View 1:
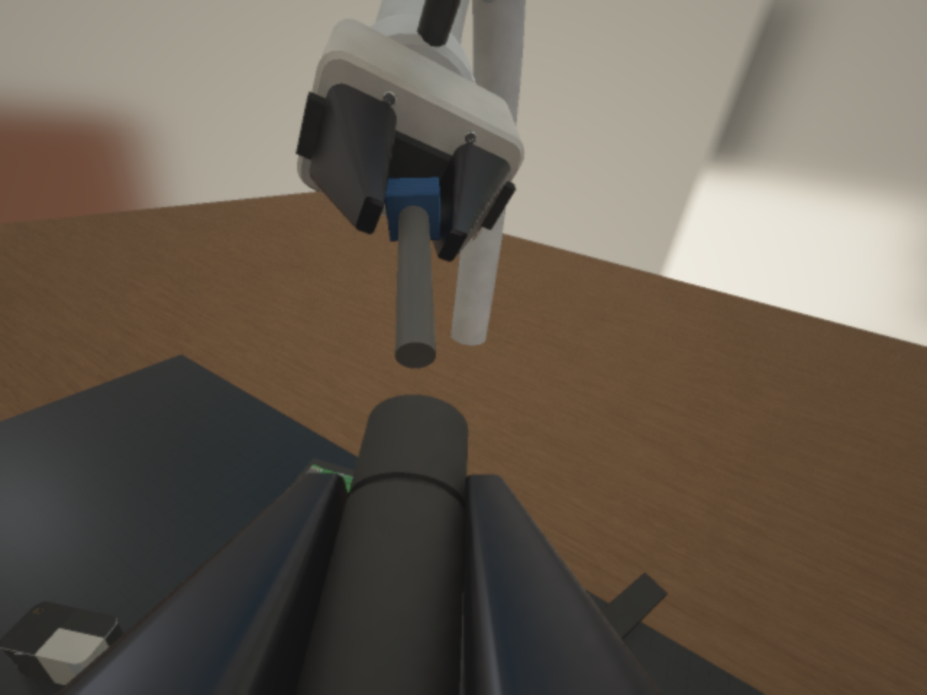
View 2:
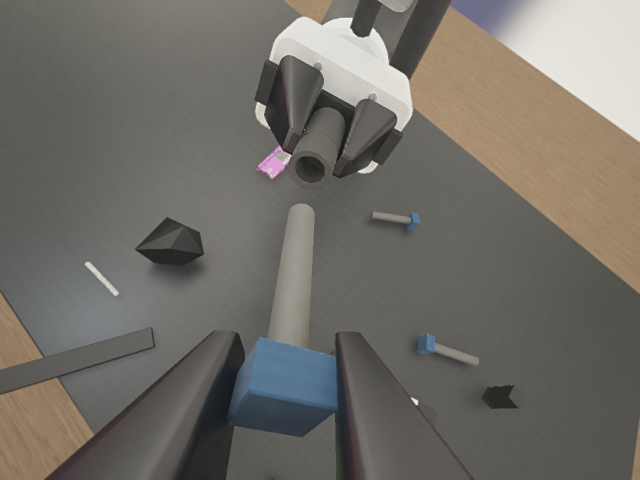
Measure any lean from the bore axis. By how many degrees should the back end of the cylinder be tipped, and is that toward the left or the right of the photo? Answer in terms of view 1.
8°, toward the right.
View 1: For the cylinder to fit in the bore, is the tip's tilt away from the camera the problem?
Yes
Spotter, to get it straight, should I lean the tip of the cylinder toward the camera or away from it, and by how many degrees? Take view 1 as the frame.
Toward the camera, 8°
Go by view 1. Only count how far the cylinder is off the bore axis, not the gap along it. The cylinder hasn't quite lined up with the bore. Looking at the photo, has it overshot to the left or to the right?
It has overshot to the left.
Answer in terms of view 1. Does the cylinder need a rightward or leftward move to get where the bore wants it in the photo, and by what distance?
Rightward, 3 mm
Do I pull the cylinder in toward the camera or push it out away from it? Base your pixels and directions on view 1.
Pull it in toward the camera, 4 mm.
